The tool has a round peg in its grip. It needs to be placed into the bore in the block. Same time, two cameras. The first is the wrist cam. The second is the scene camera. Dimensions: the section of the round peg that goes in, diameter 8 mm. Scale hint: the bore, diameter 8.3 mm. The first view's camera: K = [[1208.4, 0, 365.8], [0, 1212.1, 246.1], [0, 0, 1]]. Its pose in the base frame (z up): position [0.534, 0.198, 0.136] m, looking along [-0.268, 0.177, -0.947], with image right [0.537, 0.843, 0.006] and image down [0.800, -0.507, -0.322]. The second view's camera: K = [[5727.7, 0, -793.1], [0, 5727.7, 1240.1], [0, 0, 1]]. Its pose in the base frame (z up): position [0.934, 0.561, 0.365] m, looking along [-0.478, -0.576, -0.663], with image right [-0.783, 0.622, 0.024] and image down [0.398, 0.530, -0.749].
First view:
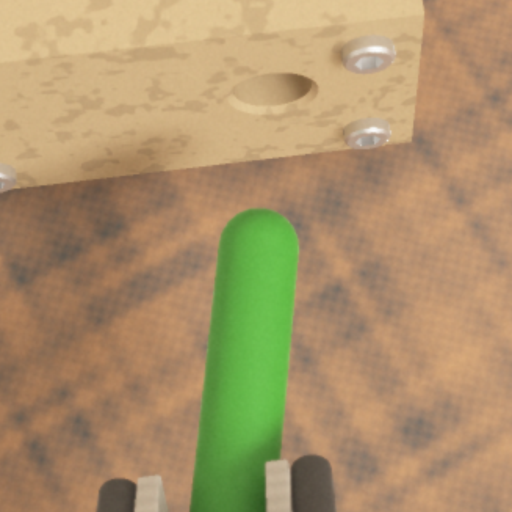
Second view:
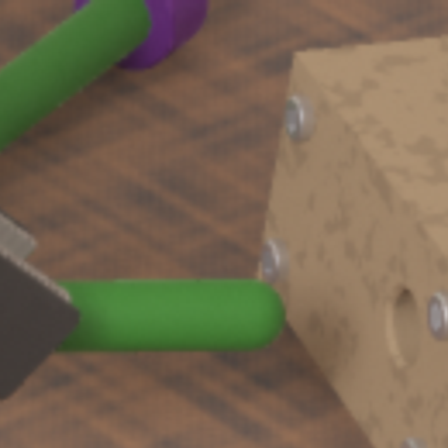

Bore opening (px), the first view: [273, 94]
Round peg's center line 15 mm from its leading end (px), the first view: [248, 357]
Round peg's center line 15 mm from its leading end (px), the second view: [150, 316]
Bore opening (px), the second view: [403, 327]
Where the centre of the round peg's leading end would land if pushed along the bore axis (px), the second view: [397, 302]
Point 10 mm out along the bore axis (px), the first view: [283, 181]
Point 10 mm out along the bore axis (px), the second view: [319, 337]
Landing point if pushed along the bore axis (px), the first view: [249, 89]
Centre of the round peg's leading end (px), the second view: [284, 314]
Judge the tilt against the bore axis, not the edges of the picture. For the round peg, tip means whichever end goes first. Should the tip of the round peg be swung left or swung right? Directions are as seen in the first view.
It should be swung left.
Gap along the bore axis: 13.5 mm
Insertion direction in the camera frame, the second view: [0.97, -0.14, 0.19]
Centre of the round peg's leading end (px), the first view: [262, 210]
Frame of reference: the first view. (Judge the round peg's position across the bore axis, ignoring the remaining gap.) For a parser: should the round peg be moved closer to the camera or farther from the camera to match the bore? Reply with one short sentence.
It should be moved farther from the camera.
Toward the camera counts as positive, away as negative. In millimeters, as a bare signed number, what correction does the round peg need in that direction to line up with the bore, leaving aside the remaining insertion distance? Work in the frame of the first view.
-1.8
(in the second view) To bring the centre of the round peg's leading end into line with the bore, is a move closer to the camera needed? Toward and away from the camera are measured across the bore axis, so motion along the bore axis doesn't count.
Yes
